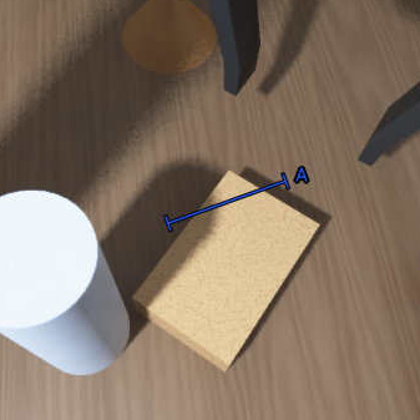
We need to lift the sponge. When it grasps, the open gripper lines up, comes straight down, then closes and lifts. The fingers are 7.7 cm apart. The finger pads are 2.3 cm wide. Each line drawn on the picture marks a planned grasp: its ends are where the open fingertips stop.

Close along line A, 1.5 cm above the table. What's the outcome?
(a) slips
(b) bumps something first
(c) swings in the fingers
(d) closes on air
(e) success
a
